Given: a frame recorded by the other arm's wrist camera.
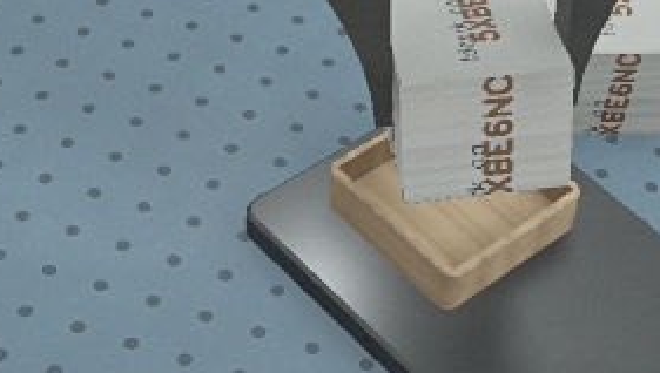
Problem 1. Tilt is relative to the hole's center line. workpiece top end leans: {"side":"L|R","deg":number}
{"side":"L","deg":9}
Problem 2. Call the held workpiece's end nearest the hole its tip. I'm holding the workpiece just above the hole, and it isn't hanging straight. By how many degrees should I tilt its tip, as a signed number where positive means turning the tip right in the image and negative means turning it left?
-9°
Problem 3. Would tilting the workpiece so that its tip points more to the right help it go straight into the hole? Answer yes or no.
no
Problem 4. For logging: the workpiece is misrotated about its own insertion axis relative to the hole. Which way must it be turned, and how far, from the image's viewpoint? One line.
counterclockwise 35 degrees
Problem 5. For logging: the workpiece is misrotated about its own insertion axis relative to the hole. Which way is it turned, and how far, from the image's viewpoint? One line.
clockwise 35 degrees
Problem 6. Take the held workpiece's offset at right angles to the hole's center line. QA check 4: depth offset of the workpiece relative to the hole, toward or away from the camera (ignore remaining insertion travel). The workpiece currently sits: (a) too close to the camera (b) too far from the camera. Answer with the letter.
a
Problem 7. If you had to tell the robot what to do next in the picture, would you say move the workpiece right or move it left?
I'd say move it left.
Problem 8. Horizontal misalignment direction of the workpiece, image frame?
right
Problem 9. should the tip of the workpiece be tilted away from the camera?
yes
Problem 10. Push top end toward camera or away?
toward
